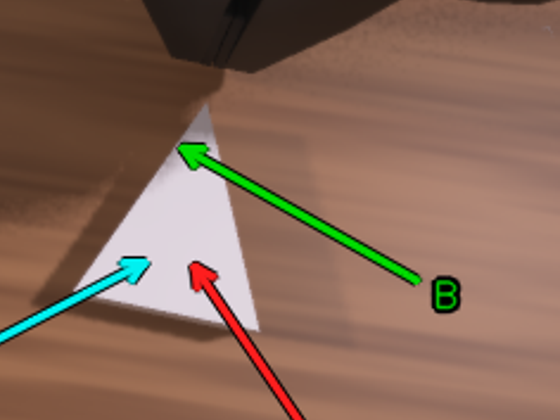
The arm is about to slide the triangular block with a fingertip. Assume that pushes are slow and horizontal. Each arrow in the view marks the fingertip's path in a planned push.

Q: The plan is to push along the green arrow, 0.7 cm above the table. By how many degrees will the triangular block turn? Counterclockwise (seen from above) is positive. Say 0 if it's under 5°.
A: 38
